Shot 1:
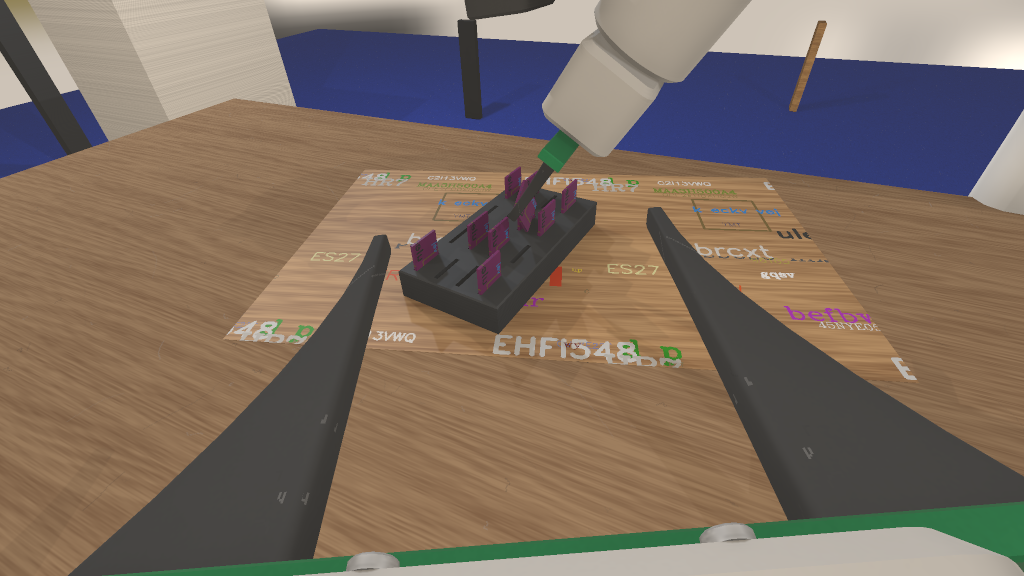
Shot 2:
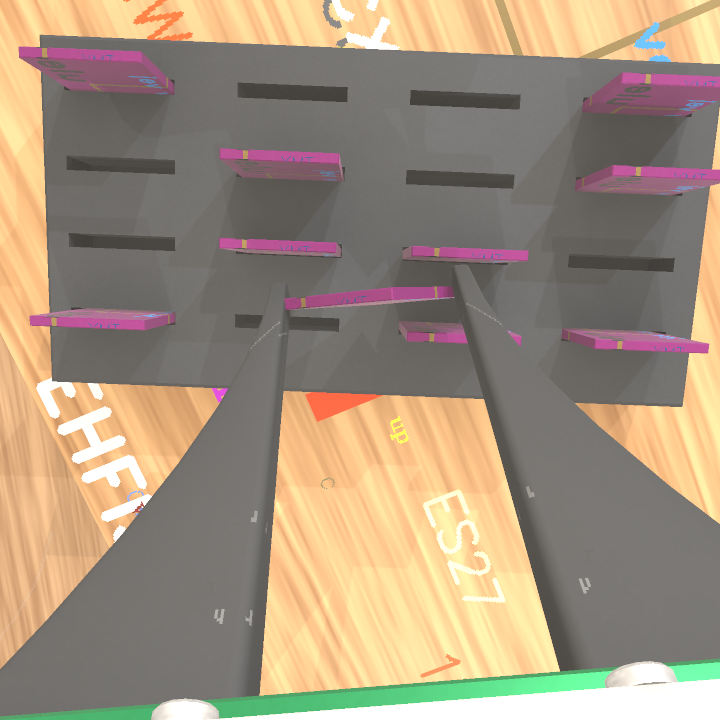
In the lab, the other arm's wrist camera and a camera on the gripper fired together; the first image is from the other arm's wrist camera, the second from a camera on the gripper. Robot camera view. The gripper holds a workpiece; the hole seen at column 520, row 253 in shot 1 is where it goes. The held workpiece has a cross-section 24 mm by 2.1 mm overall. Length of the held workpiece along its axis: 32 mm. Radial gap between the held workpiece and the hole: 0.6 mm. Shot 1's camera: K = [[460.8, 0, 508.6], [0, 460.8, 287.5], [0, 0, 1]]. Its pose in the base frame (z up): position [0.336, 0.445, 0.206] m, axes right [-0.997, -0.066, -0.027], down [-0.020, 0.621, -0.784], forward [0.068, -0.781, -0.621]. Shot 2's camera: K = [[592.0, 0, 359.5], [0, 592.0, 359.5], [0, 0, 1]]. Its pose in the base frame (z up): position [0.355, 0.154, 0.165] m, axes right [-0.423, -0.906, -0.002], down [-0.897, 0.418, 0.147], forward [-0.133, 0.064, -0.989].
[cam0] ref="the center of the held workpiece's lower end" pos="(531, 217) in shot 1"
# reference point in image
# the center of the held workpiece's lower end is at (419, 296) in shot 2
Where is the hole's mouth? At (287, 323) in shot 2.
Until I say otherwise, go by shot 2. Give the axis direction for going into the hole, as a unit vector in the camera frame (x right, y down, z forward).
[0.00, -0.15, 0.99]
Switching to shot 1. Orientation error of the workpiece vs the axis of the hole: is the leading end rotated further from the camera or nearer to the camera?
Further
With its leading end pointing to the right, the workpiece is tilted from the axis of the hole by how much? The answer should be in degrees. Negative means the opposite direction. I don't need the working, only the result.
15
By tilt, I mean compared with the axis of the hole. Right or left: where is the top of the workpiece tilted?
left
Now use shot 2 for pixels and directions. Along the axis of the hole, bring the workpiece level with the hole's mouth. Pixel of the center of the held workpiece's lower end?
(414, 294)
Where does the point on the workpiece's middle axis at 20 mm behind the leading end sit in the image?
(370, 298)
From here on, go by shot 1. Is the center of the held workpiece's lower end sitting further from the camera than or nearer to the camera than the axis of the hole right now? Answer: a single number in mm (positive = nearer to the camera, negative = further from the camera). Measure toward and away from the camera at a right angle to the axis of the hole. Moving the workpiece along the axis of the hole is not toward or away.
-30.5
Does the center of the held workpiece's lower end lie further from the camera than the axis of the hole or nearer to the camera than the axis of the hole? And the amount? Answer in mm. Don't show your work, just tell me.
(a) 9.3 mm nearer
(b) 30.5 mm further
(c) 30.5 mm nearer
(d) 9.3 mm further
b
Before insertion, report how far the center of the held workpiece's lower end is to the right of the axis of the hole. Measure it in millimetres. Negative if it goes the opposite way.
7.9
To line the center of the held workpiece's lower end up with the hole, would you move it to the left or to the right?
Left
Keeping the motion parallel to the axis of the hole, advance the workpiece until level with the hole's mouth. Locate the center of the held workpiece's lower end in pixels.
(531, 231)
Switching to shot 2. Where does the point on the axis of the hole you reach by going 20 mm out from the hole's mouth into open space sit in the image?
(275, 331)
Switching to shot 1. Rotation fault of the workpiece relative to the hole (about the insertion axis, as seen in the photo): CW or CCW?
CCW
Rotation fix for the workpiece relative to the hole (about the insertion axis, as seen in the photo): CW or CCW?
CW
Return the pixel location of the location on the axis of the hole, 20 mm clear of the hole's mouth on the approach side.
(520, 229)
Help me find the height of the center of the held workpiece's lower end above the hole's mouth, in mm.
11.8 mm
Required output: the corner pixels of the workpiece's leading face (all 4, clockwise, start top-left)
(534, 203), (537, 203), (528, 232), (525, 231)
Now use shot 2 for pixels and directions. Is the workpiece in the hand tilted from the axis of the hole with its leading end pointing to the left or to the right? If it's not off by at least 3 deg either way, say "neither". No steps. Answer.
Right
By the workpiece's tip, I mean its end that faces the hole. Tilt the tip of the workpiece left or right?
Left
